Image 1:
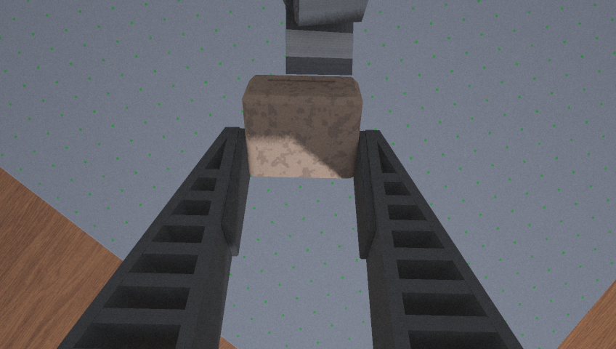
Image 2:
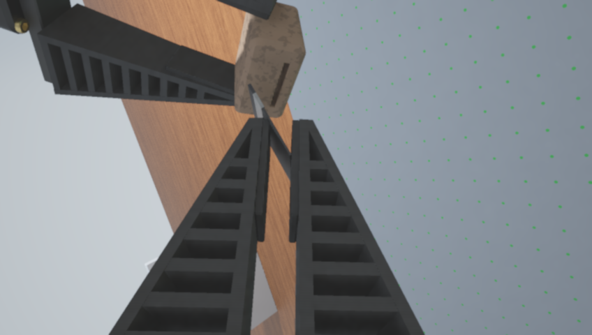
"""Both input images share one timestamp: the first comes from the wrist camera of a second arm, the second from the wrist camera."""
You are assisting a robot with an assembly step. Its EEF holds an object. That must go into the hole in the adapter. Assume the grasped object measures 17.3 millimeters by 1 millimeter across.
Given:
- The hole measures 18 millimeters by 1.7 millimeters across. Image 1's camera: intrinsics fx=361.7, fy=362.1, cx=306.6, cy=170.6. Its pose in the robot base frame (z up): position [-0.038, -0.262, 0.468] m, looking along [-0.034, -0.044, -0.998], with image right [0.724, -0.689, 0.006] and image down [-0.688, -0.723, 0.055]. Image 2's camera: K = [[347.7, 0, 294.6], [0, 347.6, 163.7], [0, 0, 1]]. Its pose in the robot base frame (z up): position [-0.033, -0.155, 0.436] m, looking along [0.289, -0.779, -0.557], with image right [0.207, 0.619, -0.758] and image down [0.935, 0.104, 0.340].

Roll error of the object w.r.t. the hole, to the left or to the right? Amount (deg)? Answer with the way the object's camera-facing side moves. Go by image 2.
left, 21 degrees
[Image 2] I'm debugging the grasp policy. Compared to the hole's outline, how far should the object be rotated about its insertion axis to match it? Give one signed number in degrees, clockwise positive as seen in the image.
21°
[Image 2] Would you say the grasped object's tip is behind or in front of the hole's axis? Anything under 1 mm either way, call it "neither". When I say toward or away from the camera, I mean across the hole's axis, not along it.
behind
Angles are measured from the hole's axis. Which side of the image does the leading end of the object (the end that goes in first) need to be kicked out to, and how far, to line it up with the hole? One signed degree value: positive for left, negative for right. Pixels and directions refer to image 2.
-21°
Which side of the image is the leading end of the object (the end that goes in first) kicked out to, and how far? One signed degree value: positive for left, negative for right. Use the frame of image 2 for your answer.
21°
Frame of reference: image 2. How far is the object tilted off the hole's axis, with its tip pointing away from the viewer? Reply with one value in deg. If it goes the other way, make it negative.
-6
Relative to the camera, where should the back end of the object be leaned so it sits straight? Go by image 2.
Toward the camera
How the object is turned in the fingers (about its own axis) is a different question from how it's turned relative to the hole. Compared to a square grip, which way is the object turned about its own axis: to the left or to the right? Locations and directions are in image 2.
left
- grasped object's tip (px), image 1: [319, 74]
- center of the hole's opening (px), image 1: [301, 80]
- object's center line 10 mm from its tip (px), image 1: [320, 31]
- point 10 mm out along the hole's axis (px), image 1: [302, 42]
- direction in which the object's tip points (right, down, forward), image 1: [-0.01, 0.97, 0.23]
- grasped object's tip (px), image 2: [253, 102]
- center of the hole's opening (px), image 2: [279, 86]
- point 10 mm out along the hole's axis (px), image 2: [281, 108]
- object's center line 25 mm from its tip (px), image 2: [287, 163]
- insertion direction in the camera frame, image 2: [-0.10, -0.80, 0.59]
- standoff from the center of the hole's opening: 4.5 mm
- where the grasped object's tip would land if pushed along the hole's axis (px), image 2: [252, 93]
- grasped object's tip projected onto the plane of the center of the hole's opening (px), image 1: [319, 91]
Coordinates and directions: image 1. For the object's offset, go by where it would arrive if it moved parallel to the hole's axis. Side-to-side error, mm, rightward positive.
4.6 mm
